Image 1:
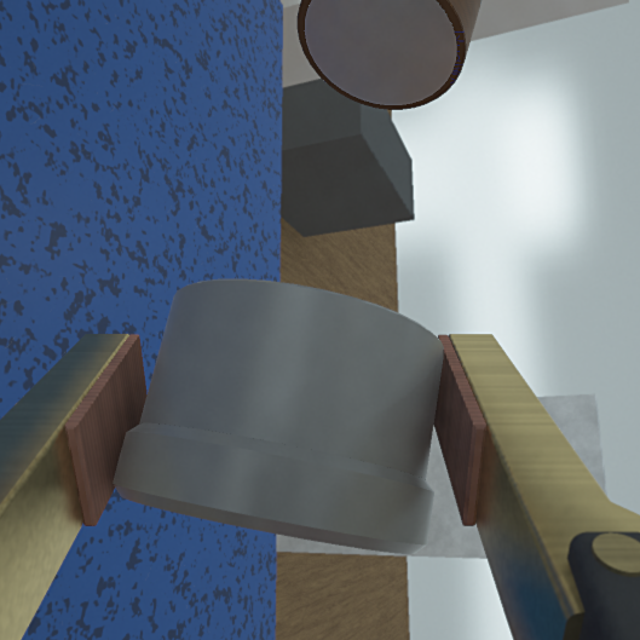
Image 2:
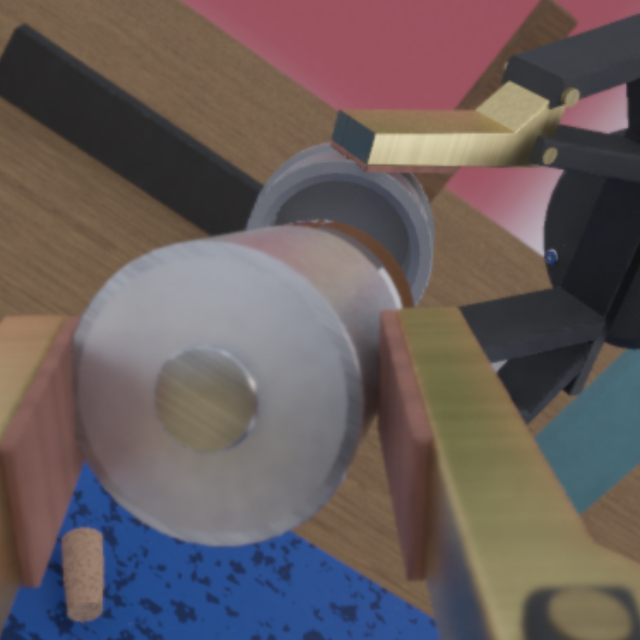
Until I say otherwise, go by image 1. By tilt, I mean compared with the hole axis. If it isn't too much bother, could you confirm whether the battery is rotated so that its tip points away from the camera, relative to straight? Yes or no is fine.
No
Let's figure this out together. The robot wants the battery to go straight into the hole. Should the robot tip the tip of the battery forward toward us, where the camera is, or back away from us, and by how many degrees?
Back away from us, 8 degrees.
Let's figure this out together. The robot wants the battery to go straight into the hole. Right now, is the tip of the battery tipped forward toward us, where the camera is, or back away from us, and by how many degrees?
Forward toward us, 8 degrees.
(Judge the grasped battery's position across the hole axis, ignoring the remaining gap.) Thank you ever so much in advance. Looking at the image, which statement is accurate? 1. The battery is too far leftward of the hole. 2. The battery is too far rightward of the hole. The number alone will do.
2
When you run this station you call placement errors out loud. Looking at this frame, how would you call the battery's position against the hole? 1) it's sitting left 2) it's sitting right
2
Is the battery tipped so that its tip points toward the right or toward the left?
Its tip points toward the left.
